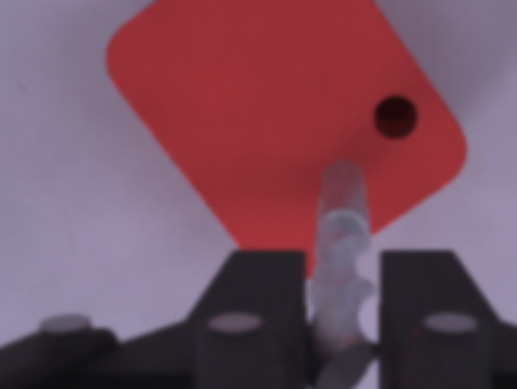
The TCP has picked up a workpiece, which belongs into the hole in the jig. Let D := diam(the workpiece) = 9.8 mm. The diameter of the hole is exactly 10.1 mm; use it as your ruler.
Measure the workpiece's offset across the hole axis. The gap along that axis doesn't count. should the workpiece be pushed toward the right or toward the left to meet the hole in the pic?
toward the right
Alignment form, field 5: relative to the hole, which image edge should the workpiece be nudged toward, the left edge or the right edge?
Right edge
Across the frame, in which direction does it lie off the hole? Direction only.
left
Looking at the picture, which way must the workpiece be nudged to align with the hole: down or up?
Up
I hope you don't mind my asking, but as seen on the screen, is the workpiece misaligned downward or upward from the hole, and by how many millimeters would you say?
Downward, 14 mm
